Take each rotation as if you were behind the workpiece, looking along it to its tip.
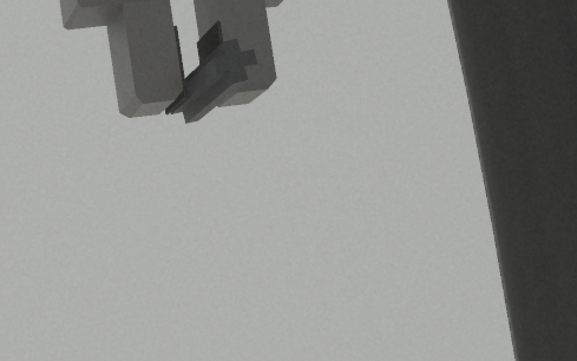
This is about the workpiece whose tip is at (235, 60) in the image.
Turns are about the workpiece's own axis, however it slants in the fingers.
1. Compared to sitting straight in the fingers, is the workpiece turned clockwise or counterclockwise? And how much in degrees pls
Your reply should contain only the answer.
6° clockwise
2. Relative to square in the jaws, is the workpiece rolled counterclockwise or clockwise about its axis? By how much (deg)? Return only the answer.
6° clockwise
